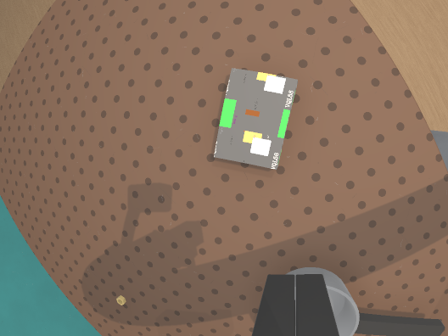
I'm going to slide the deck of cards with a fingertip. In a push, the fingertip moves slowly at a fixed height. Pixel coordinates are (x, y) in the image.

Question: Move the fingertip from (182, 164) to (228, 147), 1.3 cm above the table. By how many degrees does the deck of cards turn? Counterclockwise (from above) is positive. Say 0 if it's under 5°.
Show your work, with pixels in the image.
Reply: In the image, it goes mostly right.
The center of mass is at (255, 118).
The push's line passes below the center of mass.
Pushing right, below the center of mass, turns it counterclockwise.
Answer: 16
